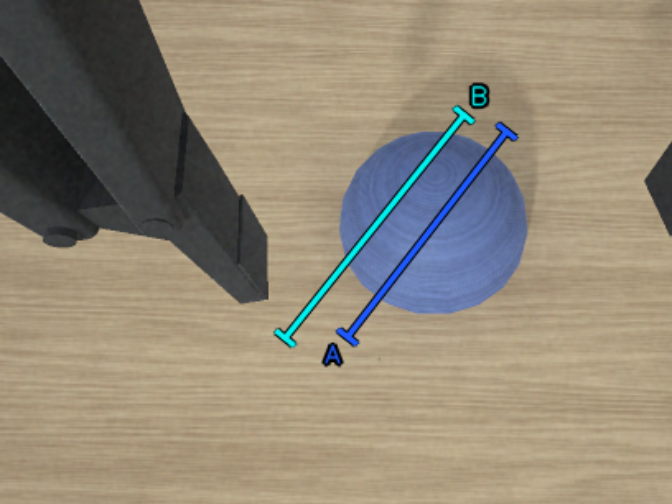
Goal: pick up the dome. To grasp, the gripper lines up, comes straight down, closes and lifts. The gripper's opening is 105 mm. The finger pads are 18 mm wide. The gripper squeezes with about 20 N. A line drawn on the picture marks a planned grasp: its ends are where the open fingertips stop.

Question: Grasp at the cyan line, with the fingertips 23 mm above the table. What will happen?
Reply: It slips out of the fingers as they lift.
